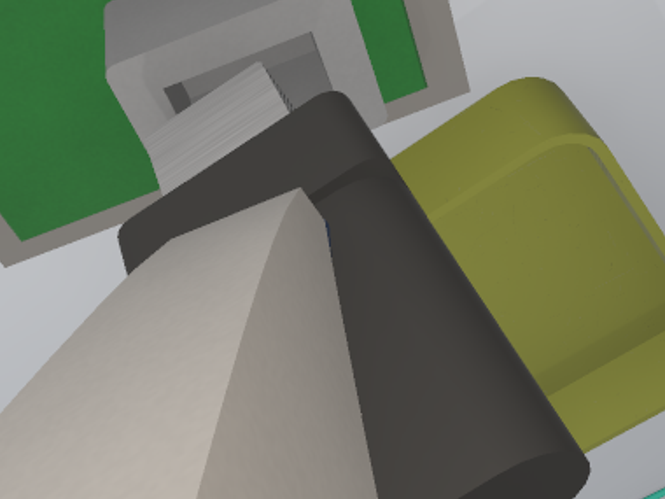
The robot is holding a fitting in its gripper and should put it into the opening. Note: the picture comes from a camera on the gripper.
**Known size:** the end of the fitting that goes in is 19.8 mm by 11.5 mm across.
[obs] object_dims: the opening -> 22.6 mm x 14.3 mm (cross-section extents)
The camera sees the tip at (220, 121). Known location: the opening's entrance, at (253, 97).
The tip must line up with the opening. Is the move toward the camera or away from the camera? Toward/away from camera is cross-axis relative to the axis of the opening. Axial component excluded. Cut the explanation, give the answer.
Toward
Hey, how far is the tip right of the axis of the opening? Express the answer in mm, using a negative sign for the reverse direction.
-5.5
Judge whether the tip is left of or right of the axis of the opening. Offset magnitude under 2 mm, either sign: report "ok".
Left
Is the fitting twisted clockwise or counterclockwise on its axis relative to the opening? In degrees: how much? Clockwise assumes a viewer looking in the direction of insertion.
11 deg counterclockwise
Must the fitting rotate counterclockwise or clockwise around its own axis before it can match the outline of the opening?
Clockwise
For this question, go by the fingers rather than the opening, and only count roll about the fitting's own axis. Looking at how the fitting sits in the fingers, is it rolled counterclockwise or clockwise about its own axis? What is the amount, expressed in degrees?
1 deg counterclockwise
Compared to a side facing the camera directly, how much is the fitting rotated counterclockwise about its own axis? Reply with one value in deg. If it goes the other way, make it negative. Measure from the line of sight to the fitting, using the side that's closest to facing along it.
12
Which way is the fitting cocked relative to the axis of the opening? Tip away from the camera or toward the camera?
Toward
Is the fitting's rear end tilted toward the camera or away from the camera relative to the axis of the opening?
Away
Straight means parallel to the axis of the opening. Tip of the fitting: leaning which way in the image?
Left
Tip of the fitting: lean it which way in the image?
Right
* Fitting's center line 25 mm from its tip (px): (275, 241)
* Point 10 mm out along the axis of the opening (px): (264, 138)
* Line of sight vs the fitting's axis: 41 deg
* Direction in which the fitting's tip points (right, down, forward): [-0.32, -0.59, 0.74]
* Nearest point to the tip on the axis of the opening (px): (255, 104)
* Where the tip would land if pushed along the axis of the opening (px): (219, 114)
